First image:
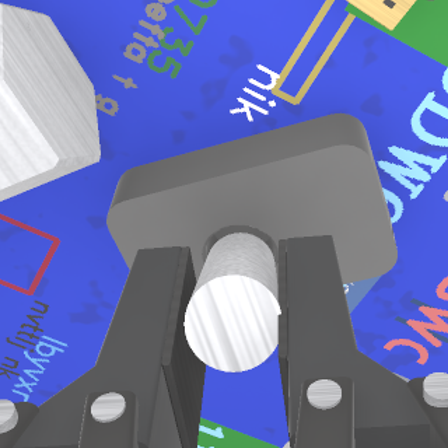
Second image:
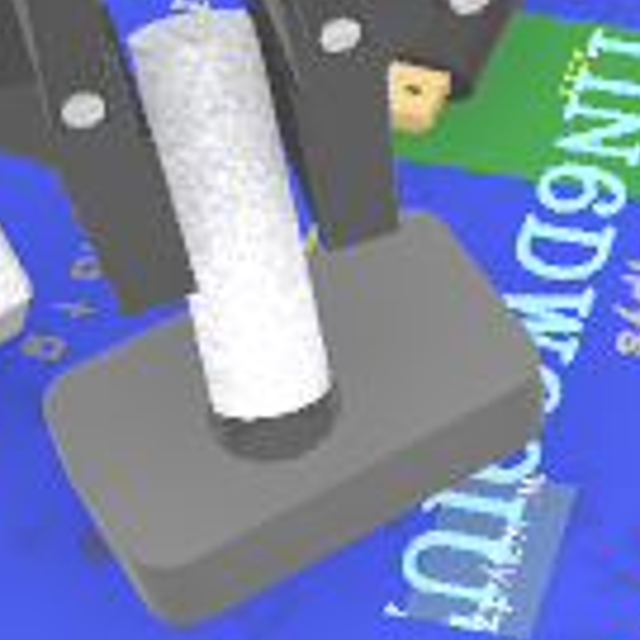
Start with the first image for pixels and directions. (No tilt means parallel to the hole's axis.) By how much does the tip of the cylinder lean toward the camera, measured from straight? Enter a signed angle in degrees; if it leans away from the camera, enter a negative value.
-29°
